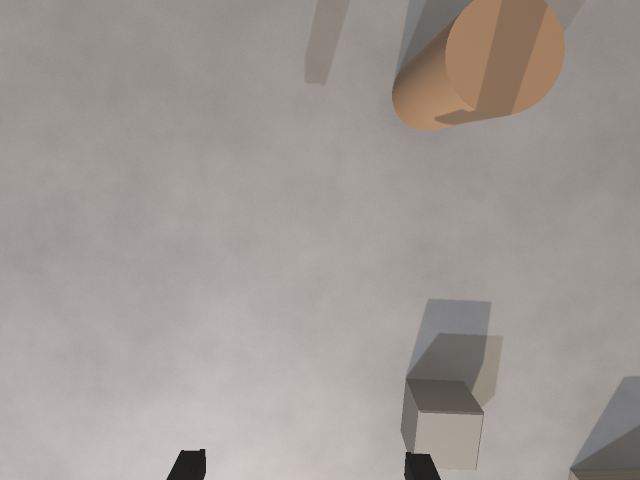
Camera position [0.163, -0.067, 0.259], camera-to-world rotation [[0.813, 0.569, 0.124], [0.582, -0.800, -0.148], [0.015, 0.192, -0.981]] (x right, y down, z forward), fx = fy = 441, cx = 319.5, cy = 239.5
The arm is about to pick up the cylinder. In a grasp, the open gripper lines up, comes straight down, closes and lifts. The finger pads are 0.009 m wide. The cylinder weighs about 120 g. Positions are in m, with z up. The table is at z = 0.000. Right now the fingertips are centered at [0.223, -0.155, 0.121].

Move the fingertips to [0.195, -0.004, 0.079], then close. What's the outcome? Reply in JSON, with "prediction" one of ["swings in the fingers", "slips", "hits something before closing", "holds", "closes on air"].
{"prediction": "holds"}
